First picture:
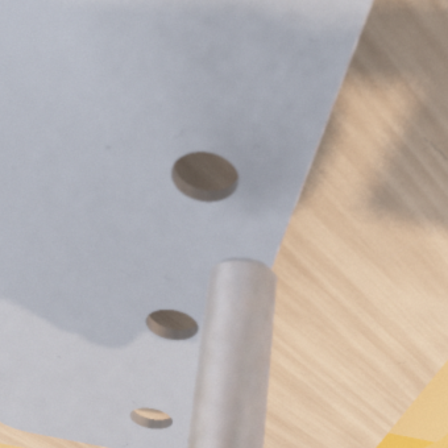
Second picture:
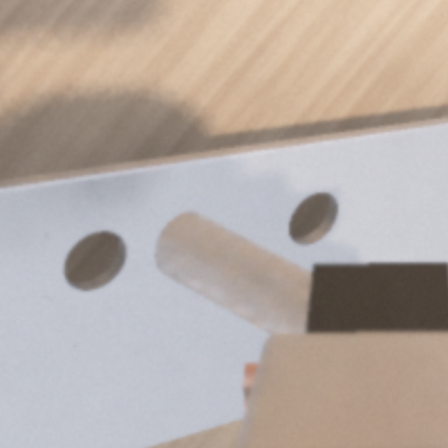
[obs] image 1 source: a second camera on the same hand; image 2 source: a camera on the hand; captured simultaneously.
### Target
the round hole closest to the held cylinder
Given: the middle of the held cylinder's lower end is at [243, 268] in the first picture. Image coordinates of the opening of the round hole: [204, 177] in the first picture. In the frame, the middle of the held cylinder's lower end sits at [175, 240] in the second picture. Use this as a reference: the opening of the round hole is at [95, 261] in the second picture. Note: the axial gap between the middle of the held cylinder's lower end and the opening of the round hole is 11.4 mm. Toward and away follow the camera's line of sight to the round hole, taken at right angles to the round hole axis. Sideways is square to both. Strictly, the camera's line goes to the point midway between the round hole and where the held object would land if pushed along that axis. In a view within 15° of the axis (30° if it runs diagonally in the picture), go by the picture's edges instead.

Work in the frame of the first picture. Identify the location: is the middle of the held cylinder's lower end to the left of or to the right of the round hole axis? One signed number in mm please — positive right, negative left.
+8.5
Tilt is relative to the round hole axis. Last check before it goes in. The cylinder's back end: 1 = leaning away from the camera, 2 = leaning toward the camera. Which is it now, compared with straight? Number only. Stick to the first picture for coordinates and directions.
1
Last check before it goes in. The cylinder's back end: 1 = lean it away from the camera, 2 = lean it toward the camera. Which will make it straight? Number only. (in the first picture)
2
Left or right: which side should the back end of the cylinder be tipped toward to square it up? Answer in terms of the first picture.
Left
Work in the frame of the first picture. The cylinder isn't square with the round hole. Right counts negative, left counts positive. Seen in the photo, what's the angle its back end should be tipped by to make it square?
2°
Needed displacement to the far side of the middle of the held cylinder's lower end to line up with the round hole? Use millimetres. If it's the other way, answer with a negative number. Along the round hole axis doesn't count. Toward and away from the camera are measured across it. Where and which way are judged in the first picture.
-7.5
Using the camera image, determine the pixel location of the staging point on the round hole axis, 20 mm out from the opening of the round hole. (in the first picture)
[186, 273]
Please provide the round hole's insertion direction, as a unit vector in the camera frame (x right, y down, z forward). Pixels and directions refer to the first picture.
[0.13, -0.76, 0.64]
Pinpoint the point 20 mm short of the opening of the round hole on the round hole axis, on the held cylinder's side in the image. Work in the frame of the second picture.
[157, 326]
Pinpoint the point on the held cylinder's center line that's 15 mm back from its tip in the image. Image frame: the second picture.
[246, 278]
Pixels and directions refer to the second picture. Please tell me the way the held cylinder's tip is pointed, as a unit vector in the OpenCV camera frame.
[-0.79, -0.38, 0.48]
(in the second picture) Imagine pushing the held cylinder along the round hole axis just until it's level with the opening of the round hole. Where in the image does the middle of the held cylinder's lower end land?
[139, 206]
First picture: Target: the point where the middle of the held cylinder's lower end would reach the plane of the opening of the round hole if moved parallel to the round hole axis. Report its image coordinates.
[250, 217]
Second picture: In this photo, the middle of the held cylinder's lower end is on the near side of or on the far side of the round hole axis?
Near side
